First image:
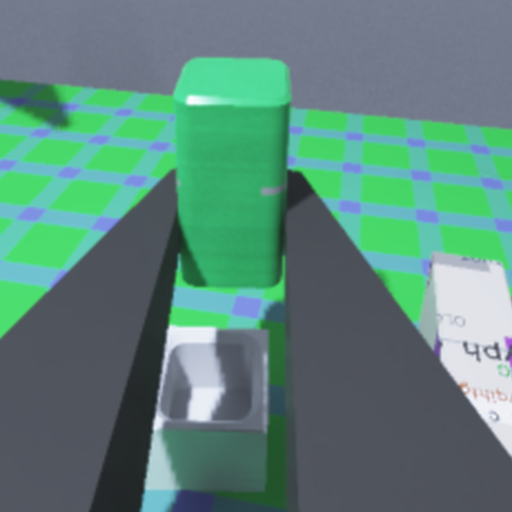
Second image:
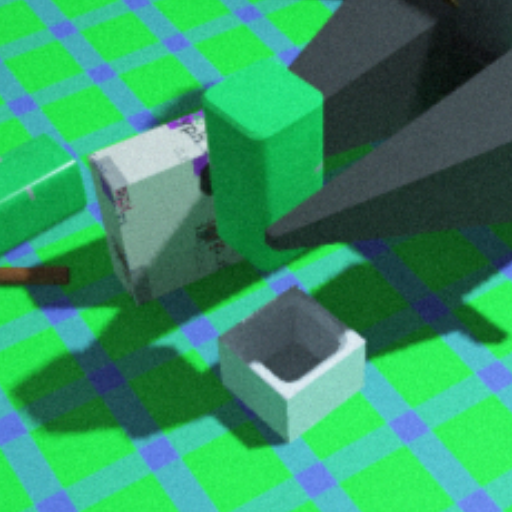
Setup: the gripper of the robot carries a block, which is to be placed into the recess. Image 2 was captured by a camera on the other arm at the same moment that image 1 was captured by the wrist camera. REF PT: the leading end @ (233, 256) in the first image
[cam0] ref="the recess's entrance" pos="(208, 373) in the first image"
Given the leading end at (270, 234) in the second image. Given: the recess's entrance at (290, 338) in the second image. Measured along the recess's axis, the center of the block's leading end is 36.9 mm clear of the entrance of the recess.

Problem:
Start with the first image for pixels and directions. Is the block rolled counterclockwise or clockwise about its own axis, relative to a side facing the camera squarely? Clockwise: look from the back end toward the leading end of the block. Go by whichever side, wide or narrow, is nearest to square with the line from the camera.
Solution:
clockwise
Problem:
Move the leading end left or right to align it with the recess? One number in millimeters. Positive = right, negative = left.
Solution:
-6
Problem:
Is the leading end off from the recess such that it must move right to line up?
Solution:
no
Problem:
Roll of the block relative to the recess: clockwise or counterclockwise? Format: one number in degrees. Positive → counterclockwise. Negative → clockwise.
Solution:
0
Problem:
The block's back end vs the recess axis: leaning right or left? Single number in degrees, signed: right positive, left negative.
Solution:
0
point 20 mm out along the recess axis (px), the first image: (207, 313)
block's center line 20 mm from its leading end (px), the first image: (234, 180)
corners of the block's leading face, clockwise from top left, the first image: (195, 227), (276, 230), (277, 289), (183, 286)
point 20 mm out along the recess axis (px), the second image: (288, 291)
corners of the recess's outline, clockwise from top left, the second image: (235, 337), (293, 296), (346, 340), (287, 383)
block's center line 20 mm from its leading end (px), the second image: (266, 175)
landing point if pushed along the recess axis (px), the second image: (276, 326)
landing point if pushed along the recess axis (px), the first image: (232, 373)
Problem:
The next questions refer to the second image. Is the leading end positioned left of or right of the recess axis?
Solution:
left
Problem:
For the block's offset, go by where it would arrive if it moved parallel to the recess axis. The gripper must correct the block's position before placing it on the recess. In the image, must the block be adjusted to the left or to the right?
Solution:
To the right
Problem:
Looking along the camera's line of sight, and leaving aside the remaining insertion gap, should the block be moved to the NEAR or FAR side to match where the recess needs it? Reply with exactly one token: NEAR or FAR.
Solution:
NEAR
